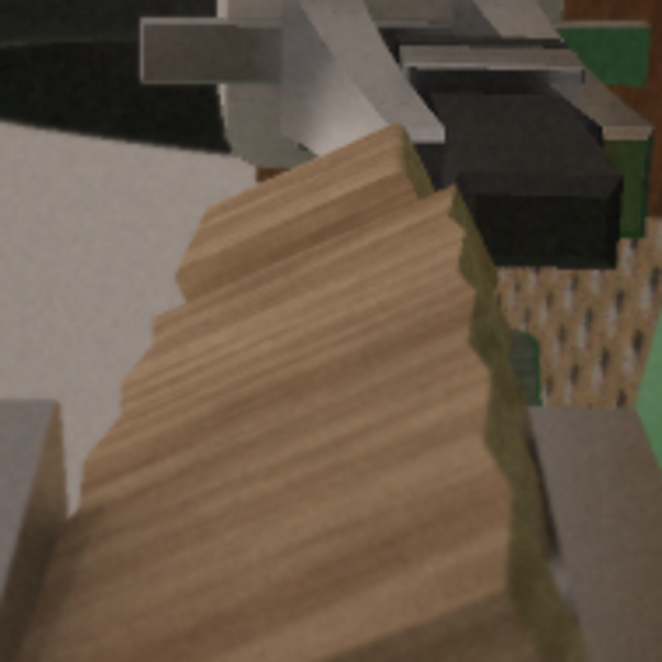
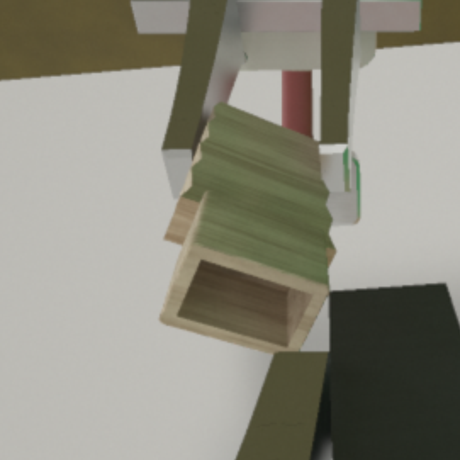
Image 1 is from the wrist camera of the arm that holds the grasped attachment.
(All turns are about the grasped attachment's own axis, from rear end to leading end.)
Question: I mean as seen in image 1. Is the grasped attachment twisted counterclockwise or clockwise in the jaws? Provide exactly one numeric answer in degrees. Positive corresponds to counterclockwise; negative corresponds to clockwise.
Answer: 27
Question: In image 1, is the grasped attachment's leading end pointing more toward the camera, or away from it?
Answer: Away
